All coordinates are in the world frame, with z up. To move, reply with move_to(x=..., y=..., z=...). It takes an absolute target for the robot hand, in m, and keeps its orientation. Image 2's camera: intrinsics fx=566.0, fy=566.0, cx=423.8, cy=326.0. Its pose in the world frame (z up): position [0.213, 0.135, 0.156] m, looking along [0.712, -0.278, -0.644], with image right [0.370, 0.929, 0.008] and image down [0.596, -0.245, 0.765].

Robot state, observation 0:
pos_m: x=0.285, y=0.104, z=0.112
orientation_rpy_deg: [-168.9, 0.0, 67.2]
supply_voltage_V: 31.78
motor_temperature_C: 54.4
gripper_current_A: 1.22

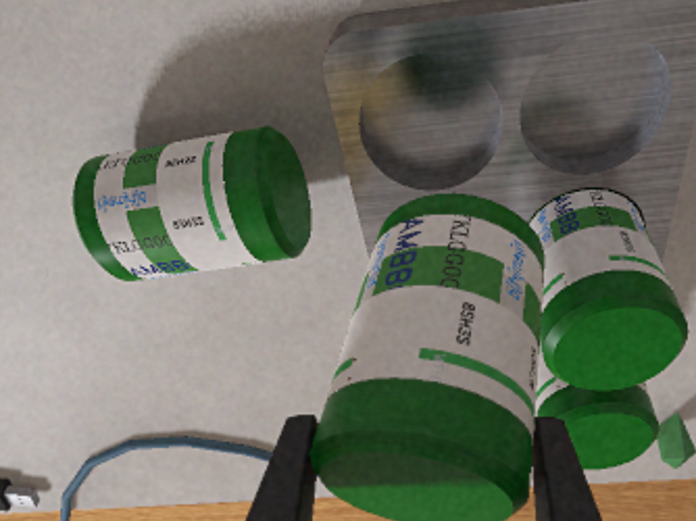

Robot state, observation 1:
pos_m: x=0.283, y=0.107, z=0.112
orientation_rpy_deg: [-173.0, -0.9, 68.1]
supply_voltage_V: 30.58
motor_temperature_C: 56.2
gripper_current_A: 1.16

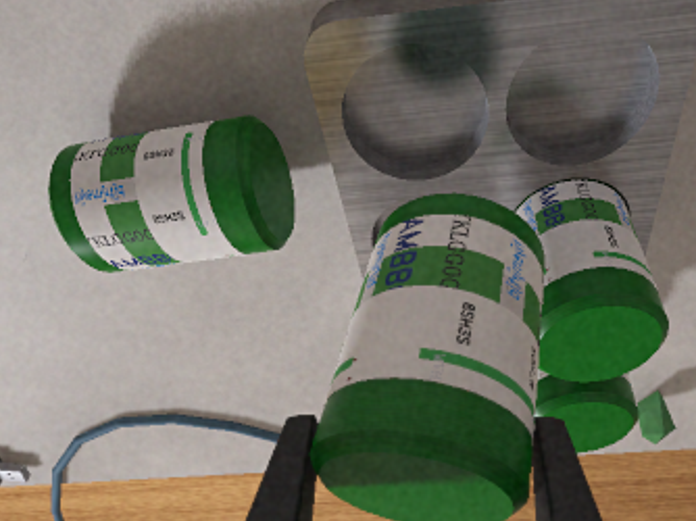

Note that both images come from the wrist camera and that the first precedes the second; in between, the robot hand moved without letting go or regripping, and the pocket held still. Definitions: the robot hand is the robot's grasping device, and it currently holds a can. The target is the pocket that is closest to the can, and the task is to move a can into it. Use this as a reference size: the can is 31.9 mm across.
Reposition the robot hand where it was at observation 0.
move_to(x=0.285, y=0.104, z=0.112)
